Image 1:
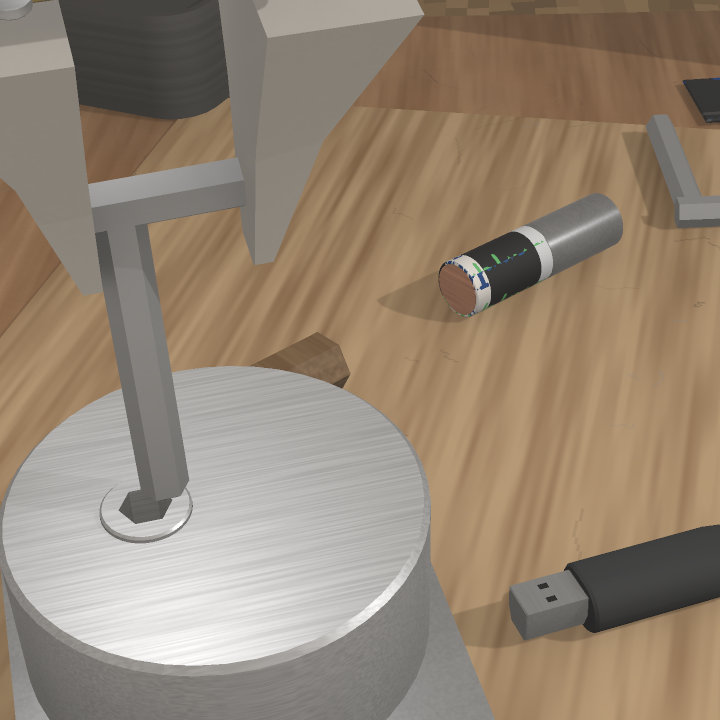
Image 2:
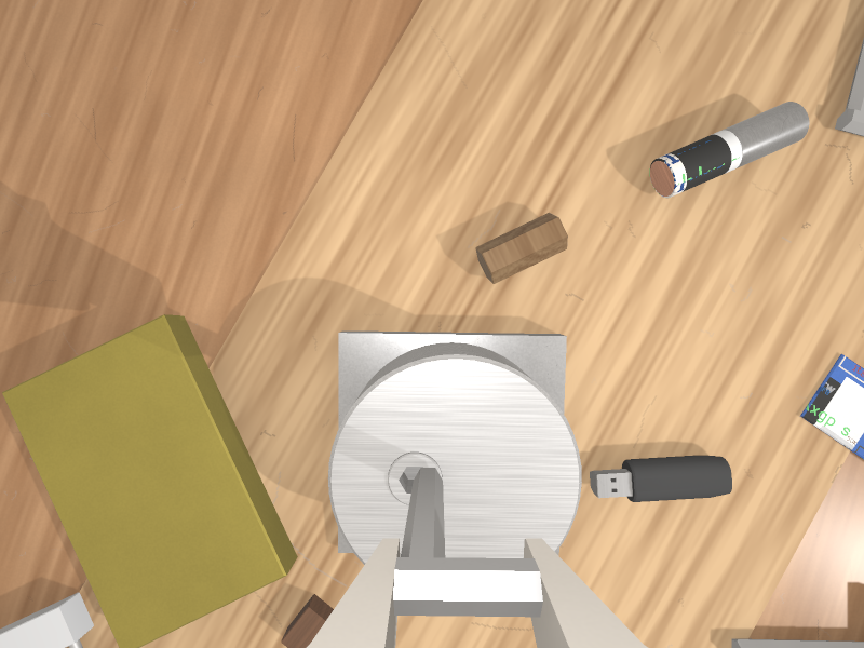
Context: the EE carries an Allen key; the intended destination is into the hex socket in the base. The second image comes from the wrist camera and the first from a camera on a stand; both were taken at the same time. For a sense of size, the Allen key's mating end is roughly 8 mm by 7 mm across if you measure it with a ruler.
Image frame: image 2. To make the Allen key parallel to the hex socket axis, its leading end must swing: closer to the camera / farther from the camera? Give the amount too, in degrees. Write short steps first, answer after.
If it were straight, the Allen key would be seen about 23° from end-on
It's seen about 18° from end-on
Its rear end leans 23 - 18 = 5° closer to the camera, so its leading end points farther from the camera
Final answer: 5° closer

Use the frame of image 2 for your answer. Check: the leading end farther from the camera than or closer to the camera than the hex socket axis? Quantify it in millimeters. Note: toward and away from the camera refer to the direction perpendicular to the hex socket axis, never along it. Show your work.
Image 2: leading end at [428, 479], hex socket at [414, 480]
Image 1: leading end at [165, 487], hex socket at [145, 505]
Let g be the gap along the axis, d the offset away from image 2's camera, and s the offset to the right in image 2
s ≈ 3.7 mm
In image 2 it looks -0.4 mm out along the axis: 0.39 g + 0.92 d - 0.03 s = -0.4
In image 1 it looks 2.3 mm out along the axis: 0.72 g - 0.7 d = 2.3
Solving: g = 2.0 mm, d = -1.2 mm
Final answer: 1.2 mm closer

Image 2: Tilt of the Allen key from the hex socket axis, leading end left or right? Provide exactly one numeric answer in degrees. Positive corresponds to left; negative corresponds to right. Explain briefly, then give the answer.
Leading end at [428, 479]
50 mm back along its center line: [421, 577]
If it were straight, that would be at [426, 604]
The difference has a component of 6.4 px left
At about 6.07 px/mm, that's 6.4 / 6.07 = 1.1 mm
Its rear end leans asin(1.1 / 50) = 1° that way, so its leading end points right
Final answer: -1

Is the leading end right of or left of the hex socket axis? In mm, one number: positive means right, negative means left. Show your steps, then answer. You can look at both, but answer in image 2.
Leading end at [428, 479], hex socket at [414, 480]
Gap along the axis ≈ 2.0 mm
Pushed straight in, it lands at [428, 476]
Its miss has a component of 13.2 px right
Scale that way ≈ 3.61 px/mm
Offset = 13.2 / 3.61 = 3.7 mm
Final answer: 3.7

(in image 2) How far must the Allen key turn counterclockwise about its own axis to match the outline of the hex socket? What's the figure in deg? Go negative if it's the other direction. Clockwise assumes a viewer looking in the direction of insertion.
-1
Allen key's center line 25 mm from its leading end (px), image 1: [143, 362]
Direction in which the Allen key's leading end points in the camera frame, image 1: [0.06, 0.82, 0.57]
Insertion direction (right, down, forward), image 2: [0.00, -0.07, 1.00]
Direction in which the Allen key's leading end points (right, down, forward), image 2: [0.02, 0.02, 1.00]
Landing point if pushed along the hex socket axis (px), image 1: [166, 496]
